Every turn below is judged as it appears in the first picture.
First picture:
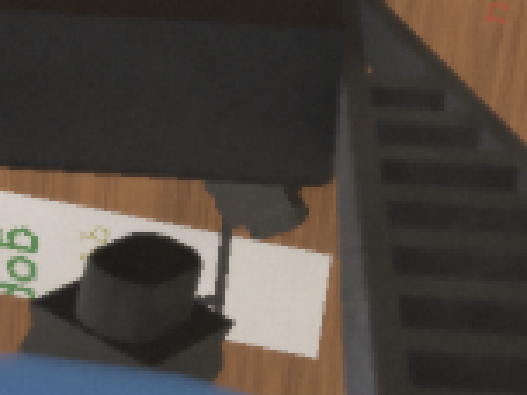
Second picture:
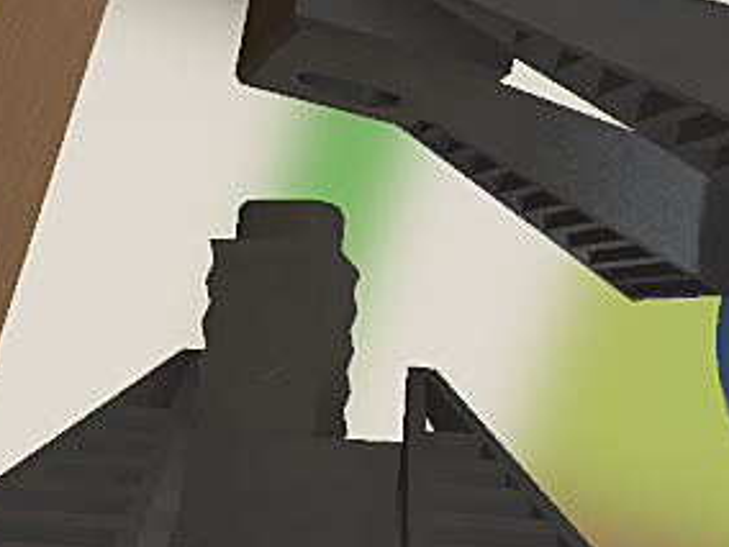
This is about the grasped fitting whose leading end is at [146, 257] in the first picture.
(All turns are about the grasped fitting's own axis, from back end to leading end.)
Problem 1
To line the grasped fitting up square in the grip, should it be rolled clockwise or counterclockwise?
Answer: counterclockwise

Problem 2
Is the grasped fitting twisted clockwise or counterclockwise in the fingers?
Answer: clockwise
